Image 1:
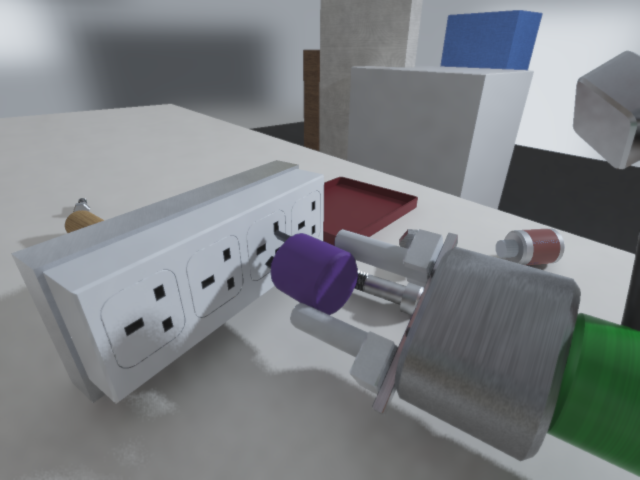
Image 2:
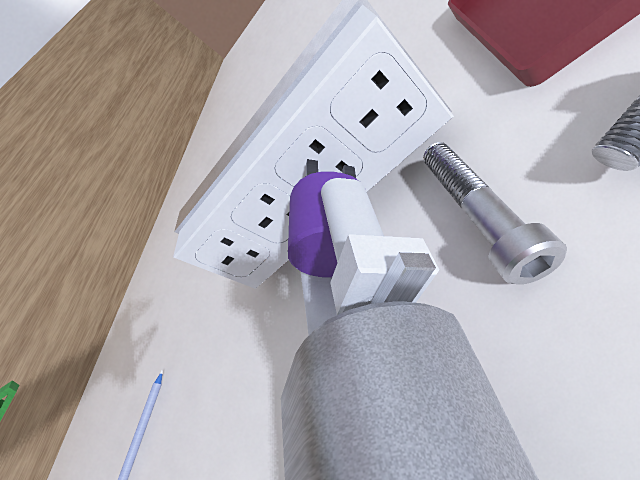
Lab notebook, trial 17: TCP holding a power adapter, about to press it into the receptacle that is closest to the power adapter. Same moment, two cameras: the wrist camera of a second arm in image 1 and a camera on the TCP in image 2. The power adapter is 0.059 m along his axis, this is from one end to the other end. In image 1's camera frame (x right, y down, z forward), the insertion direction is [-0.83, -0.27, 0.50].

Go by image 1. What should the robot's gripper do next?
Swing the power adapter's tail end 5° up in the image and 7° away from the camera, pivoting on its leading end. Roll it 31° clockwise, as seen from its tail end. Shift the power adapter 0.0034 m up in the image and 0.0028 m towards the camera. Then guide it straight in.
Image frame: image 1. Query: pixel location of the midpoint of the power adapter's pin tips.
[275, 253]
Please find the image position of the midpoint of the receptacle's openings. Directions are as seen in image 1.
[268, 245]
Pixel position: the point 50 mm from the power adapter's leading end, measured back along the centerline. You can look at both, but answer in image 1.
[327, 280]
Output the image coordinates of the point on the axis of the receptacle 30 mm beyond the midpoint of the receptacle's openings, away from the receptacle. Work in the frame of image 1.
[301, 257]
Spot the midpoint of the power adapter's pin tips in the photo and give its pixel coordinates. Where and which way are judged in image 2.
[326, 177]
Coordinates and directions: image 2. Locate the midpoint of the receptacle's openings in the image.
[319, 168]
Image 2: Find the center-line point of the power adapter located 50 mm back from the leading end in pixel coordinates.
[330, 242]
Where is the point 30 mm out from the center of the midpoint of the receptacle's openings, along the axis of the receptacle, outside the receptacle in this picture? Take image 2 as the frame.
[327, 198]
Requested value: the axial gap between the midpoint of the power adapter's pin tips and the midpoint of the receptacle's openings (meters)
0.0062 m
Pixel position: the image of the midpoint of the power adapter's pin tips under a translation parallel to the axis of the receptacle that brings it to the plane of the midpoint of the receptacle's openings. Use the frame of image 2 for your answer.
[324, 171]
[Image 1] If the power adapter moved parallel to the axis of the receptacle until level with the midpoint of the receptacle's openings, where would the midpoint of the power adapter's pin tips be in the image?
[268, 250]
